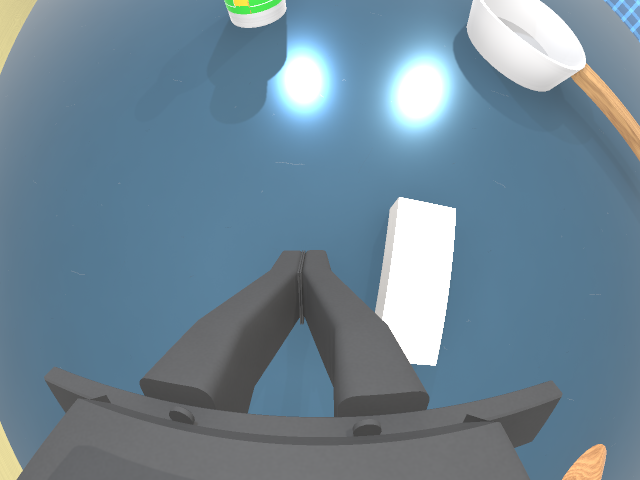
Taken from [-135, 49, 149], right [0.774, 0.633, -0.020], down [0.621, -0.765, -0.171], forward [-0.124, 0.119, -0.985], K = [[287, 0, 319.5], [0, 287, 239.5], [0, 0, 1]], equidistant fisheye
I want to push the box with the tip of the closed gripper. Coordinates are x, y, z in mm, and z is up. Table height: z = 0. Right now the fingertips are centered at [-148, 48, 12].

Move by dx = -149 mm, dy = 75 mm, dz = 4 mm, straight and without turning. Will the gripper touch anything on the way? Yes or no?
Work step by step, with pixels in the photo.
Path of the gripper's tip: [304, 273] to [212, 47]
Height above the table: 12 mm to 16 mm
Nothing is in the way.
Answer: No

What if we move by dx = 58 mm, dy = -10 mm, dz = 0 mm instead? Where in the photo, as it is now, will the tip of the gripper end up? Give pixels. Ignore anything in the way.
[385, 363]

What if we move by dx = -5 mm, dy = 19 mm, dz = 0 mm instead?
[322, 236]

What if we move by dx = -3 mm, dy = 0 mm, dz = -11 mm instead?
[301, 270]

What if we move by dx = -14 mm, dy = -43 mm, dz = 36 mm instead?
[197, 330]

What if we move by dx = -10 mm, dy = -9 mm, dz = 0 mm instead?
[276, 274]

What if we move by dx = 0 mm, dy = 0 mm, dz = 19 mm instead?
[301, 271]
